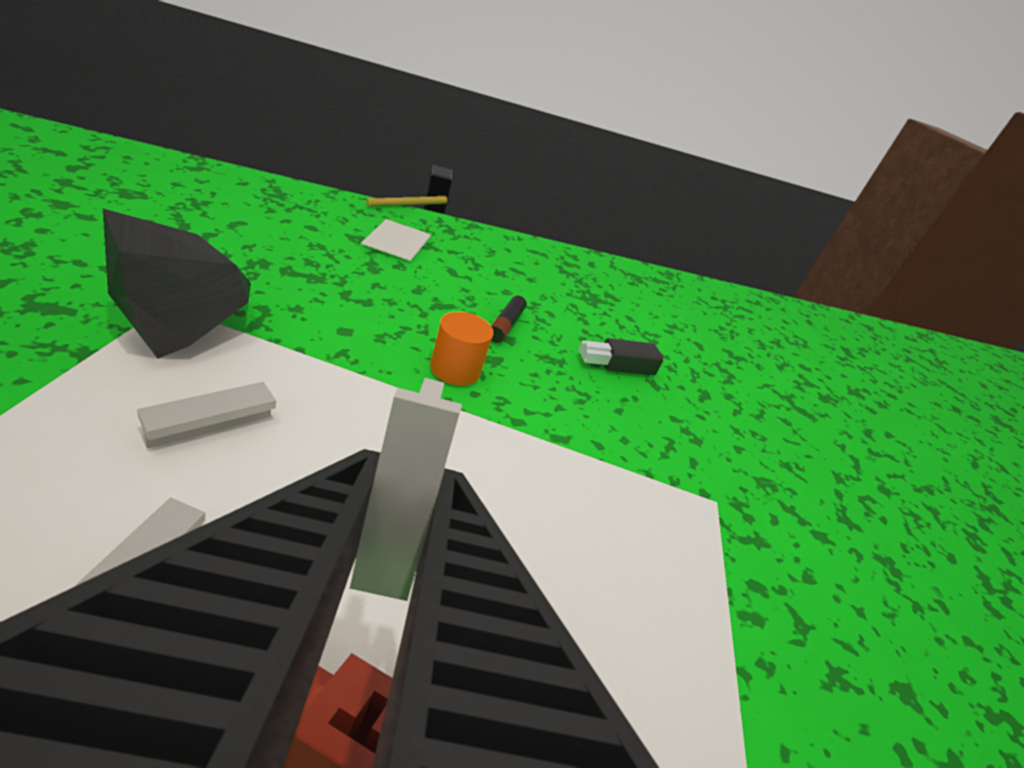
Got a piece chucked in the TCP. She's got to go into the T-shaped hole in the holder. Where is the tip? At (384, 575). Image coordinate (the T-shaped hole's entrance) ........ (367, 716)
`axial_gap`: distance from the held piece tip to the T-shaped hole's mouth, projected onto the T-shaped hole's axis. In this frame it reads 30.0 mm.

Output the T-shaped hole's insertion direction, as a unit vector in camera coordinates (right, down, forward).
[-0.36, 0.86, 0.36]

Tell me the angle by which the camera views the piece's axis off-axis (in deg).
50

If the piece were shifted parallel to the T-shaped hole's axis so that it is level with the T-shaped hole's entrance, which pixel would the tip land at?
(347, 670)

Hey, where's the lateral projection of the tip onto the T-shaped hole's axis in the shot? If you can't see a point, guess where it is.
(408, 619)

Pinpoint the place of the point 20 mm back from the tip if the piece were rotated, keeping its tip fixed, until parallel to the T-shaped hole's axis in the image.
(411, 503)

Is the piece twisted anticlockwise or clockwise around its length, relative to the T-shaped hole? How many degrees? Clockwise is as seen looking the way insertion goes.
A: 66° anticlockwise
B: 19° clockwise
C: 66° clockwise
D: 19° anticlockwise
D

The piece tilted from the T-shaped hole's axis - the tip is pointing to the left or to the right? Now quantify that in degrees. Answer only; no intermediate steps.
5° right

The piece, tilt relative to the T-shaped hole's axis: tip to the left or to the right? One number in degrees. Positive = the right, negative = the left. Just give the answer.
5

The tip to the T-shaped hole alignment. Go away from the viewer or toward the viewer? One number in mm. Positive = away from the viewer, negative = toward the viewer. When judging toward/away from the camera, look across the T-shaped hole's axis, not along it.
-9

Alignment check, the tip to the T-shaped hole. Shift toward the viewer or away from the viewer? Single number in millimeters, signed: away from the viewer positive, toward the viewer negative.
-9

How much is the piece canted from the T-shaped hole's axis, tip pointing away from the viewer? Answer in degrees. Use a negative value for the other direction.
-1
